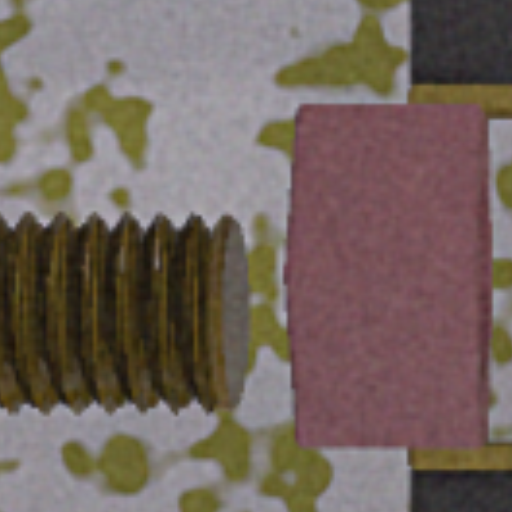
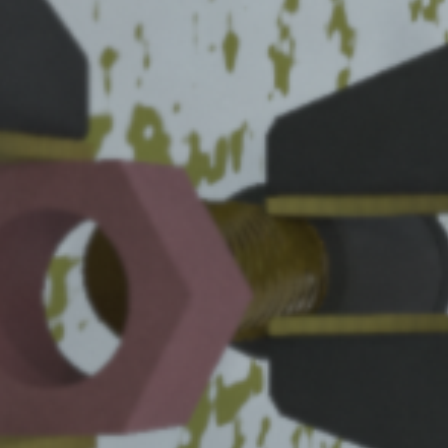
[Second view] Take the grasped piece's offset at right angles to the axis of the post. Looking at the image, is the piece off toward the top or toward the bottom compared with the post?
It's off toward the bottom of the image.
